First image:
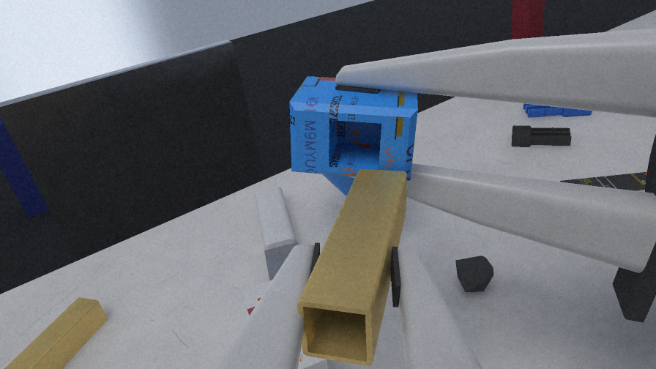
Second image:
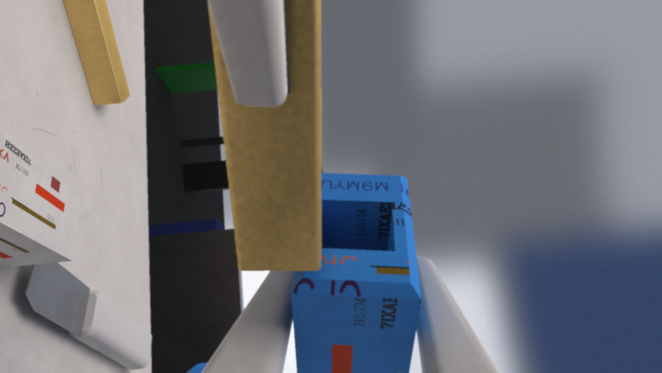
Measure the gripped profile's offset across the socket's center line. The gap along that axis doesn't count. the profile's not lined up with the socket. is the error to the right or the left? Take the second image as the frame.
to the left
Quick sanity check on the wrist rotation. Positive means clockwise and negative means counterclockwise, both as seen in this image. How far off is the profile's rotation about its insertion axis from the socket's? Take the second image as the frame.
-4°
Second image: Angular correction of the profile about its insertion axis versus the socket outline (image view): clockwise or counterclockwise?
clockwise
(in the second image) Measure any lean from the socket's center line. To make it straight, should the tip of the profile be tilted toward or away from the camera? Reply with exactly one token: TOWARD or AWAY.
AWAY
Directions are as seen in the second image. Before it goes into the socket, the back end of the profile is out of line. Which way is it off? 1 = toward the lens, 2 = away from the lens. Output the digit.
2
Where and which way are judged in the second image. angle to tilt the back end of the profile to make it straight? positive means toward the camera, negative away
+6°
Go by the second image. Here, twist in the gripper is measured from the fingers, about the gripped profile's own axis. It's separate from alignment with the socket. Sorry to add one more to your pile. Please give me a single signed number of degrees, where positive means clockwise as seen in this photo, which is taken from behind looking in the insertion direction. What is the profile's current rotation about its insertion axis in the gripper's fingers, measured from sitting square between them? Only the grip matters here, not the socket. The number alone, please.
-4
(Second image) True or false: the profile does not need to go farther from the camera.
False
